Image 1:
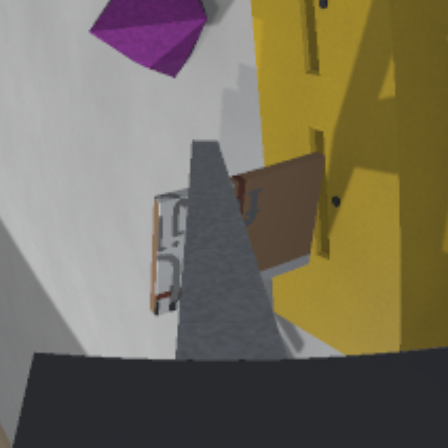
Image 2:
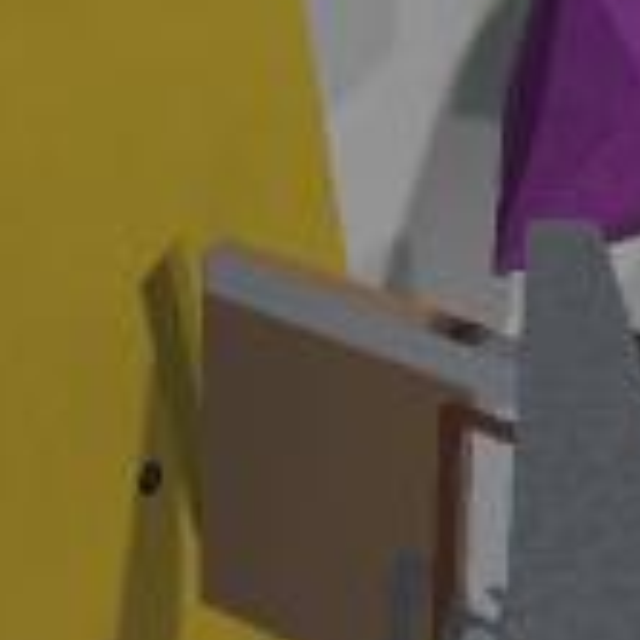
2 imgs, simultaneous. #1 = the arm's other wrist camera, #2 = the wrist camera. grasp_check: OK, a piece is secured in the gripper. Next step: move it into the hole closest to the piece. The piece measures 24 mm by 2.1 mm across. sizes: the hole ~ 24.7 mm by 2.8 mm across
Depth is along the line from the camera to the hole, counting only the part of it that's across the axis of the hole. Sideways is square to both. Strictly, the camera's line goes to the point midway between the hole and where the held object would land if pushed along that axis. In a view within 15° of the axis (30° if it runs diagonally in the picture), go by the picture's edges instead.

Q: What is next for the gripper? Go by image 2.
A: Twist the piece 15 degrees anticlockwise, as seen from its back end. Shift the piece 2 mm away from the viewer. Then guide it straight in.
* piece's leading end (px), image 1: (314, 209)
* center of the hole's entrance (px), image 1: (319, 194)
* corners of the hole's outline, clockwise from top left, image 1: (311, 129), (321, 132), (327, 256), (318, 252)
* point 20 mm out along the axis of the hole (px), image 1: (226, 225)
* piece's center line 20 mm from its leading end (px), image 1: (218, 240)
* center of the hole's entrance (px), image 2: (193, 417)
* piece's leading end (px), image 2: (209, 420)
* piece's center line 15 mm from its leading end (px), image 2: (421, 506)
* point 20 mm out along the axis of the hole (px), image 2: (473, 527)
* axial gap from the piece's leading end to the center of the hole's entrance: 2 mm
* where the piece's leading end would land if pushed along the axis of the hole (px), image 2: (177, 408)
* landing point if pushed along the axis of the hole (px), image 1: (324, 206)
